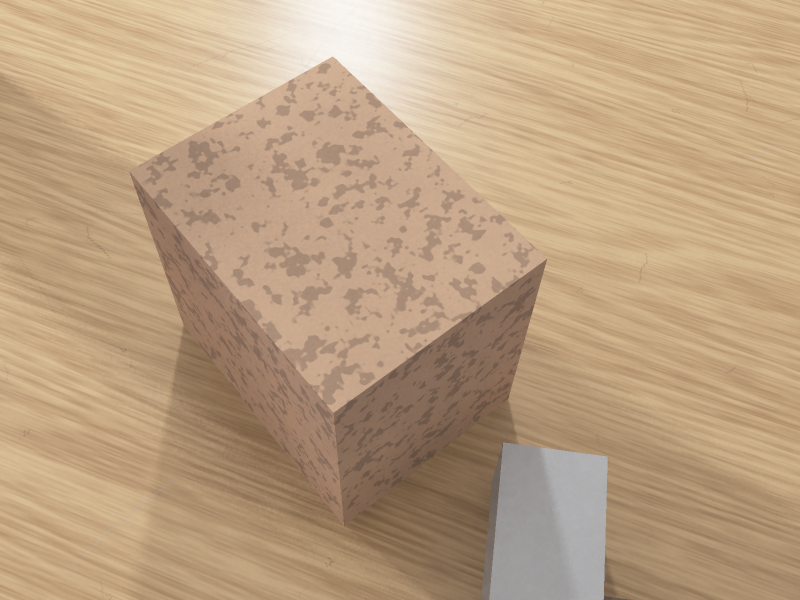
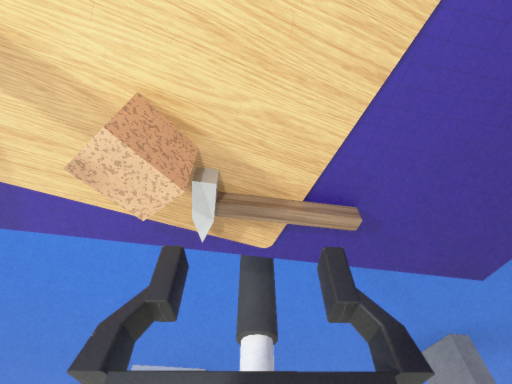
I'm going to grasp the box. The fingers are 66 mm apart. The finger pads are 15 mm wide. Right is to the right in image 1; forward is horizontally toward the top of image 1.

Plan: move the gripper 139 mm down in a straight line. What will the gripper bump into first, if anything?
Nothing
